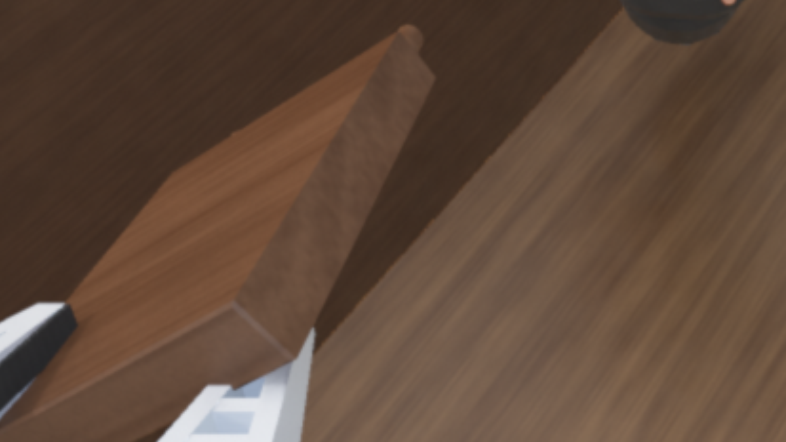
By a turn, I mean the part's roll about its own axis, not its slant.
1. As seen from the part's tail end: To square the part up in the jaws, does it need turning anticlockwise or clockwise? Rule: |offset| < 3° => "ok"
Clockwise
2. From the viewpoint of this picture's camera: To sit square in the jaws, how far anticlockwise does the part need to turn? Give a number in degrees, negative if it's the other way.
-30
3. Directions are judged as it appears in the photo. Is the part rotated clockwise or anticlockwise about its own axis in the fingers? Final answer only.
Anticlockwise
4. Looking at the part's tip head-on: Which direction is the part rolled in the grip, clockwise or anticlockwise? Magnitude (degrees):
30° clockwise
